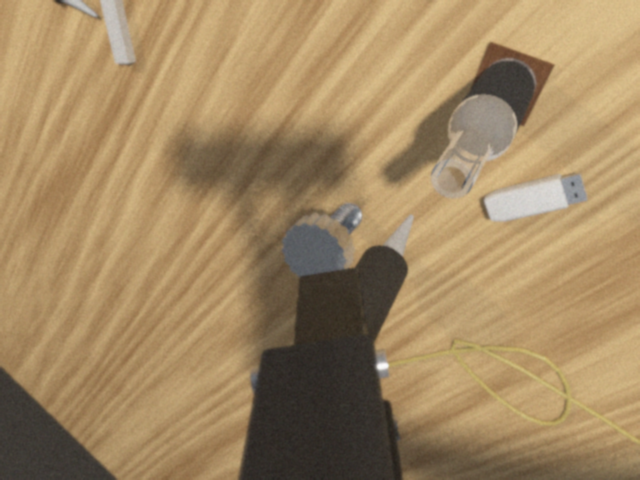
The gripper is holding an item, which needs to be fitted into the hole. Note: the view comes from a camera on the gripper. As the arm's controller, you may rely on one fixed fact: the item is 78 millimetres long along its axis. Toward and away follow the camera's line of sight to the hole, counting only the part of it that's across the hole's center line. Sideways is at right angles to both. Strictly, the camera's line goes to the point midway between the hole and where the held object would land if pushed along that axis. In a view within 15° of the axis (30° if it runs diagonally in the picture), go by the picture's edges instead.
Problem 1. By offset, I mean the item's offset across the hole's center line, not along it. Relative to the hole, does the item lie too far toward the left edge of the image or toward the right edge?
It lies too far toward the left edge.
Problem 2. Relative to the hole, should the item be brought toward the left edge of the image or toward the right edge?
It should be brought toward the right edge.
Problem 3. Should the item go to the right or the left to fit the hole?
It should go to the right.
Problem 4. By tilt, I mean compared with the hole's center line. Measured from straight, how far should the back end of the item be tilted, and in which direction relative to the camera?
2°, toward the camera
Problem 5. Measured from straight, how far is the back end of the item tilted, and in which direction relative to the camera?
2°, away from the camera
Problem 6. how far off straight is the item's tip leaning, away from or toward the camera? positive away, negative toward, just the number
-2°
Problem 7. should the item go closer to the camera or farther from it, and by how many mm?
closer to the camera, 15.4 mm
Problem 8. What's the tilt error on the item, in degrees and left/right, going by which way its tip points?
2° left
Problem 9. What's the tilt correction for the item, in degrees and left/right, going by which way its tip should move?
2° right
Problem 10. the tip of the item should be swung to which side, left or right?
right
